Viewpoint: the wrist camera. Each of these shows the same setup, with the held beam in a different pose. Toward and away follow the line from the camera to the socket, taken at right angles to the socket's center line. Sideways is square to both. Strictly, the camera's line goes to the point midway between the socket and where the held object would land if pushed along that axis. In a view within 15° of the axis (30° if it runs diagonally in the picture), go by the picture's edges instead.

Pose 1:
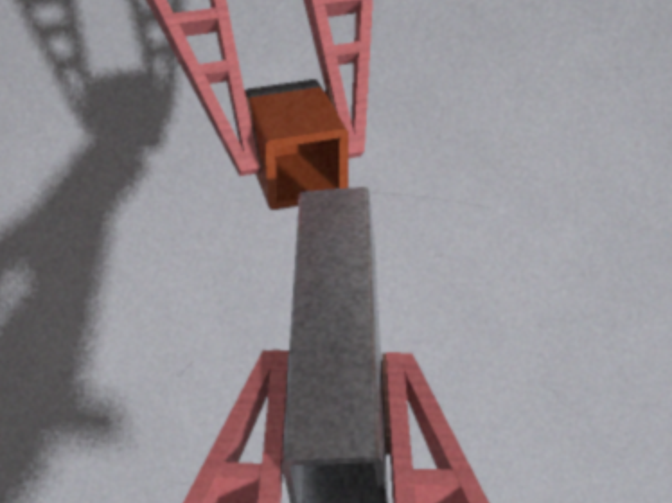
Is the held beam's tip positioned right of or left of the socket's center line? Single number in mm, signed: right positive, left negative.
+1.2

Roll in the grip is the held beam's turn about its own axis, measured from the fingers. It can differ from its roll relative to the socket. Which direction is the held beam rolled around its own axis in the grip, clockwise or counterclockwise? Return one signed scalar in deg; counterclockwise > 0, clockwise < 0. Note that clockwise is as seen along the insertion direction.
+7

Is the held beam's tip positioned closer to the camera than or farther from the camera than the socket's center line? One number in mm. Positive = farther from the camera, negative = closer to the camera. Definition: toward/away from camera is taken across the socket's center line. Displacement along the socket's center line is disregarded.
-1.0
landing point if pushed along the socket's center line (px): [311, 165]
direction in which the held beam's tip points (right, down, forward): [0.08, -0.54, 0.84]

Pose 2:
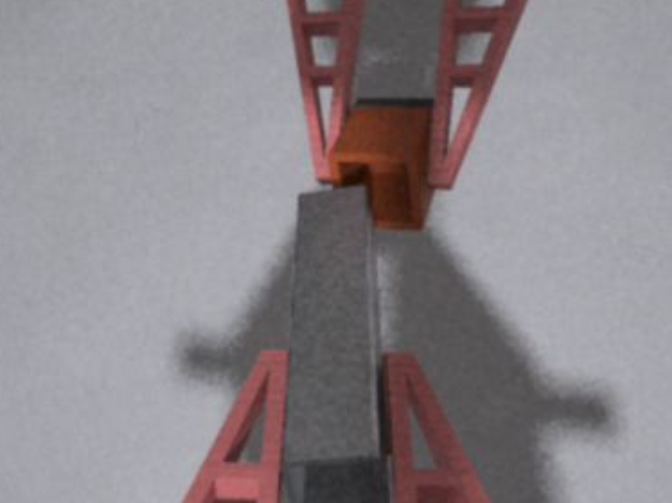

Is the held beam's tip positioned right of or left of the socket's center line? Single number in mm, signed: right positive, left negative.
-5.5

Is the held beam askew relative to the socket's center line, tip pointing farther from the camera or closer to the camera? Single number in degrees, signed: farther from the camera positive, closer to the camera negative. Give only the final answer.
+5

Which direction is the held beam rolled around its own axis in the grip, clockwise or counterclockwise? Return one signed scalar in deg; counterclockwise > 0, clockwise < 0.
+9

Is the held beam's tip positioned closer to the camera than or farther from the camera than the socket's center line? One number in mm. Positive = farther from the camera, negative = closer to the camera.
+2.6
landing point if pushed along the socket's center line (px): [349, 190]
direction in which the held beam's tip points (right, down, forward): [0.08, -0.54, 0.84]

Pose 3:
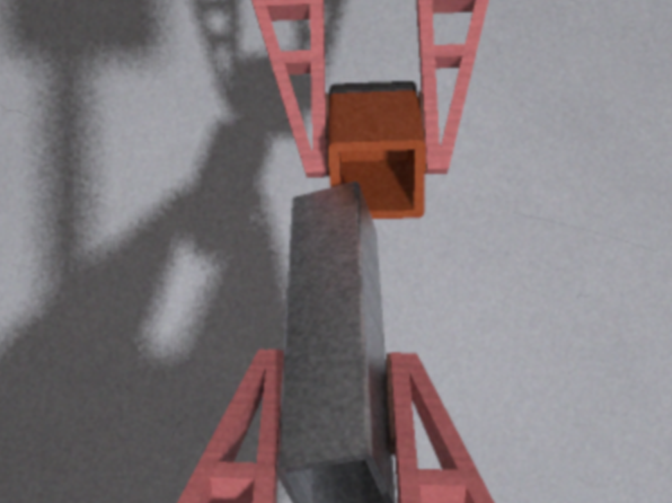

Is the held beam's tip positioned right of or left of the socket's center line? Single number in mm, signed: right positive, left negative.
-9.3

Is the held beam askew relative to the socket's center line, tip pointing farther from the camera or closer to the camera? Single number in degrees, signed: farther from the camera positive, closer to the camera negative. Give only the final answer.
0

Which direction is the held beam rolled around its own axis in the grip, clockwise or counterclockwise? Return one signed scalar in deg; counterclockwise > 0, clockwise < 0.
+18

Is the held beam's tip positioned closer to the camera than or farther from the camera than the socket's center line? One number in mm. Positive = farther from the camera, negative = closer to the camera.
+7.8
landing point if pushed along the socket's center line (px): [334, 211]
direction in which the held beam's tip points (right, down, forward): [0.07, -0.55, 0.83]

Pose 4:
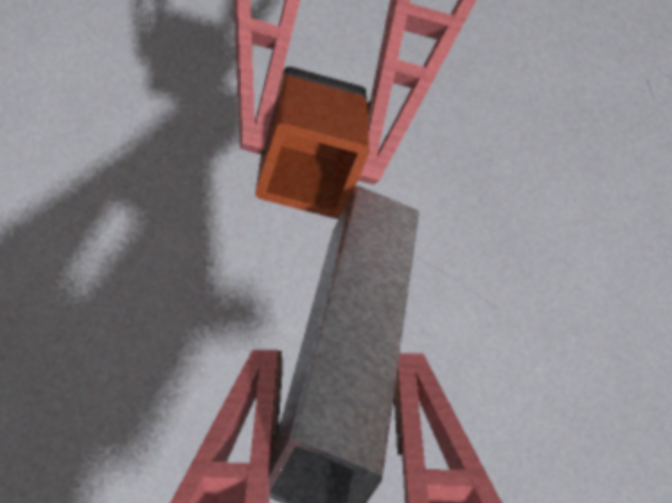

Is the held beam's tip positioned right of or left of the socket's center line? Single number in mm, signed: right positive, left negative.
+13.5

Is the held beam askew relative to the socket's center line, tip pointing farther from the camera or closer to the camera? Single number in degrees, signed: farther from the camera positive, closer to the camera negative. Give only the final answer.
+1

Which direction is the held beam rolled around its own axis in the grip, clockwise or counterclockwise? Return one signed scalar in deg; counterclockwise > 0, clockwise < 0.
-21

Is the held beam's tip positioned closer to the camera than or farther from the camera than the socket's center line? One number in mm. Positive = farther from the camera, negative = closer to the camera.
+12.1
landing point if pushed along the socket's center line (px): [374, 219]
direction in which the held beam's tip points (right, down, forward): [0.23, -0.51, 0.83]

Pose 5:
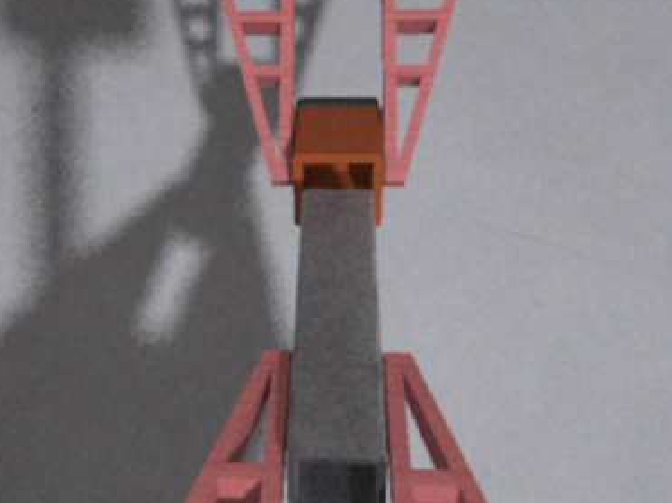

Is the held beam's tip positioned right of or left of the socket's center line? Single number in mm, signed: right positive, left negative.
0.0

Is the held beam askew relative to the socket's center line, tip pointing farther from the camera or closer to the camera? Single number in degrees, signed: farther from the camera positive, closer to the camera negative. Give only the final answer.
0

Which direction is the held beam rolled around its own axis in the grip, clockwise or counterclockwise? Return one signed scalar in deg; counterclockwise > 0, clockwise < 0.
0

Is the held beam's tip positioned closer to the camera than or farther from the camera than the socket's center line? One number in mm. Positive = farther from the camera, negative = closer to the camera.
0.0
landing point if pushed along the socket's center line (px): [337, 191]
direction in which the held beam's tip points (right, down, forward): [0.08, -0.54, 0.84]

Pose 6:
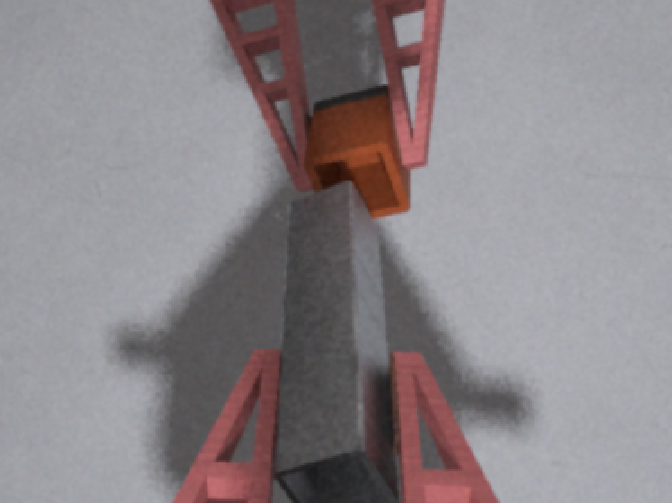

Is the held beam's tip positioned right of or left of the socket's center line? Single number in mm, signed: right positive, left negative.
-4.4

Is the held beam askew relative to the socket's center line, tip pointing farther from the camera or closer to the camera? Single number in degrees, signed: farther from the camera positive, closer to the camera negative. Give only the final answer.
+2

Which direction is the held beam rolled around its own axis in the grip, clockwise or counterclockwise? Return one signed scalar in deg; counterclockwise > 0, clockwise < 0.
+25

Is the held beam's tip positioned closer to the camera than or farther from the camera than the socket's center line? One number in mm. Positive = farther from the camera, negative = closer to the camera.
-0.8
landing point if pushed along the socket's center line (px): [337, 181]
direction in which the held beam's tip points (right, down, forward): [0.06, -0.54, 0.84]

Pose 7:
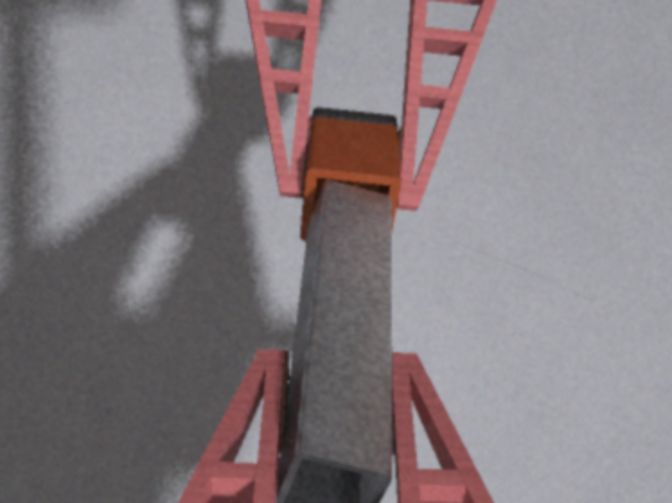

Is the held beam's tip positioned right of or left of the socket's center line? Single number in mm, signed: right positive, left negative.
0.0

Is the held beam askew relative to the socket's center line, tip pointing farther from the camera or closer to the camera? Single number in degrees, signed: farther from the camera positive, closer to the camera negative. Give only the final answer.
-1

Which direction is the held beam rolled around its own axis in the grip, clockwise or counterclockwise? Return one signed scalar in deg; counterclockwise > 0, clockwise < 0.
-16

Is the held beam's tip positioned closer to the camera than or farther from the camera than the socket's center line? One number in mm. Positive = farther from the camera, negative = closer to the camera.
+0.1
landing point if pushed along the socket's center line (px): [349, 211]
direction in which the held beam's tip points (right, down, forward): [0.12, -0.56, 0.82]

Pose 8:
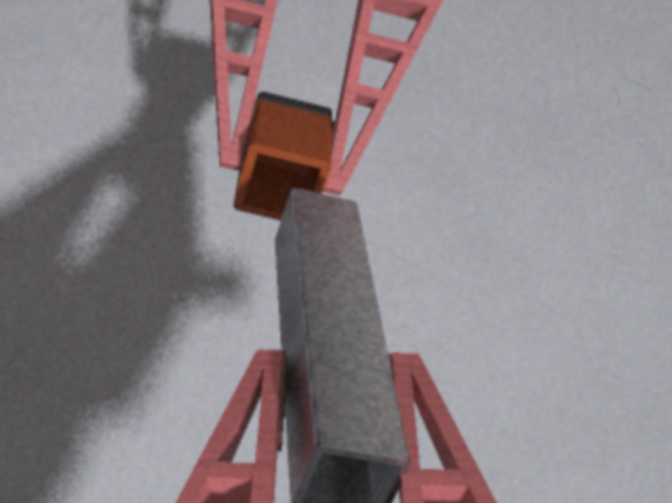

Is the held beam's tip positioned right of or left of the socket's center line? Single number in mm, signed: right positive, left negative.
+8.3

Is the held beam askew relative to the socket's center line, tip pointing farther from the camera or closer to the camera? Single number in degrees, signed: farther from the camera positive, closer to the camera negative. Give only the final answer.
+2

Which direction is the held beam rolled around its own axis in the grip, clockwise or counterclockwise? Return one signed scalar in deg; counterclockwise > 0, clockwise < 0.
-17

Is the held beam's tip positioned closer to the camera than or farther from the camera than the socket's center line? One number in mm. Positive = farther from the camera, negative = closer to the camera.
-5.4
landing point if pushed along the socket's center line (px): [317, 170]
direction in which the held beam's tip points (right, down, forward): [-0.02, -0.51, 0.86]
